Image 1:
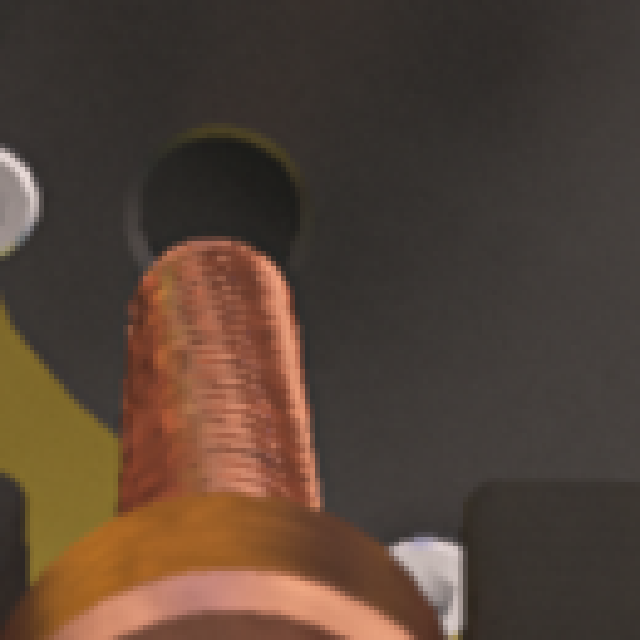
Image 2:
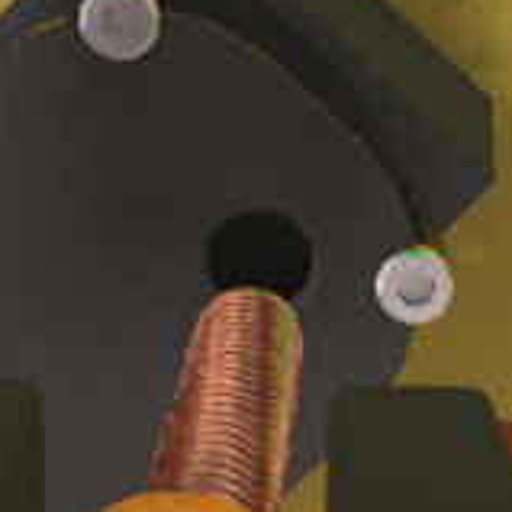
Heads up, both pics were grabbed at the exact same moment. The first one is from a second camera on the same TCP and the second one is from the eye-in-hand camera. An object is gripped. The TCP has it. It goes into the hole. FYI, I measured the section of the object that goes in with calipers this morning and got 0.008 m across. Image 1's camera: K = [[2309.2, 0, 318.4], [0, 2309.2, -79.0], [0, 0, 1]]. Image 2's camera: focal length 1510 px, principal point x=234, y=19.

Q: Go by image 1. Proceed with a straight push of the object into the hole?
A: Not yet. Swing the object's rear end 4° left, pivoting on its tip. Move the object 0.6 mm left. Then push it straight in.
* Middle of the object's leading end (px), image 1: x=212, y=314
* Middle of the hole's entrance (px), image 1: x=219, y=217
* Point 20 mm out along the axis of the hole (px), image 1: x=191, y=349
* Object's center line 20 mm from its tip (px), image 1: x=217, y=486
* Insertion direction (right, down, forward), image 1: [0.02, -0.18, 0.98]
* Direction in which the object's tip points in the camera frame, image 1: [-0.06, -0.17, 0.98]
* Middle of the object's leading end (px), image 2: x=249, y=336
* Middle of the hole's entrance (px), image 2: x=259, y=265
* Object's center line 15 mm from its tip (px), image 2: x=229, y=428
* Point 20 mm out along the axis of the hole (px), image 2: x=258, y=360
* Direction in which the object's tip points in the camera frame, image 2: [0.10, -0.18, 0.98]
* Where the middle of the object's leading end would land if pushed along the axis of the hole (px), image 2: x=251, y=265
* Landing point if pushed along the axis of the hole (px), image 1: x=231, y=216
